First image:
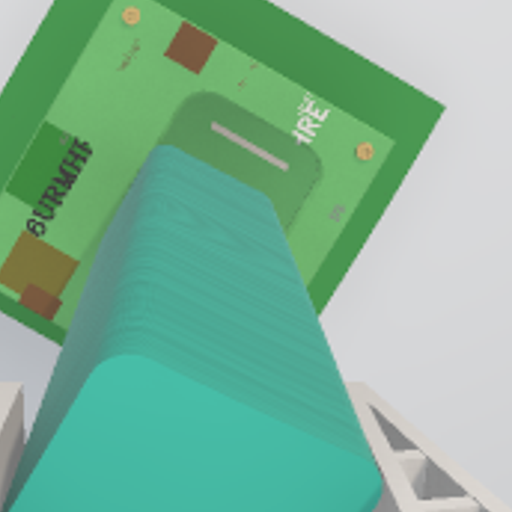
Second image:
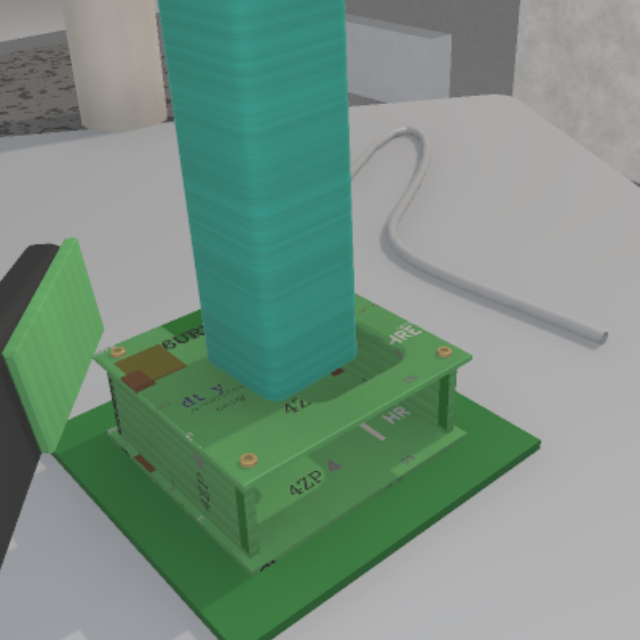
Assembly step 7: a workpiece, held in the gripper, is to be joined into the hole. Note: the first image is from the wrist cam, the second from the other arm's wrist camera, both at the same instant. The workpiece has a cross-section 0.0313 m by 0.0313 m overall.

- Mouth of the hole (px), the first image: [222, 190]
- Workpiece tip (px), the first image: [185, 229]
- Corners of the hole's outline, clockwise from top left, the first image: [195, 84], [328, 162], [249, 291], [116, 217]
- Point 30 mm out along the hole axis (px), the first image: [230, 217]
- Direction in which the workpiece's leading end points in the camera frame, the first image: [0.03, -0.03, 1.00]
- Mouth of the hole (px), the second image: [321, 351]
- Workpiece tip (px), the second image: [281, 355]
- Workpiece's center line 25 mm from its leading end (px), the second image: [275, 274]
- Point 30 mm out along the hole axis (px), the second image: [318, 255]
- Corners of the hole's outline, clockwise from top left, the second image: [232, 350], [328, 306], [412, 353], [314, 406]
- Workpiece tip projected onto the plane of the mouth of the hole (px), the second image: [282, 363]
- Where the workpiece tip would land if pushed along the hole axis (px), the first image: [185, 226]
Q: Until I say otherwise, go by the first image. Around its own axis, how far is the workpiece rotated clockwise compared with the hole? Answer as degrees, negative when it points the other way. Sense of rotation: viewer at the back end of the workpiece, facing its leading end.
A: -2
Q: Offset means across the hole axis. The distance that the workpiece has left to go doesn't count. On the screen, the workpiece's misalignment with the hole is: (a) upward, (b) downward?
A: (b) downward
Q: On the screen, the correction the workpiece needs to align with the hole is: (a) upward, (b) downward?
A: (a) upward
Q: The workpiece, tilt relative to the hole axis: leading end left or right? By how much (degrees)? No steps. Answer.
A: 1 deg right
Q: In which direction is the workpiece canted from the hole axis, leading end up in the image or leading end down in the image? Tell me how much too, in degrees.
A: 1 deg up
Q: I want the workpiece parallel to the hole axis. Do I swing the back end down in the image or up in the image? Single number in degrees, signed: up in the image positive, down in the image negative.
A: 1
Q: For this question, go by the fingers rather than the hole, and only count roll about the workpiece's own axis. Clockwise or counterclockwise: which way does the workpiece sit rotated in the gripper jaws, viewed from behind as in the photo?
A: Clockwise
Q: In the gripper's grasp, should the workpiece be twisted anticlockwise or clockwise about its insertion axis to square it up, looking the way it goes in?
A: Anticlockwise
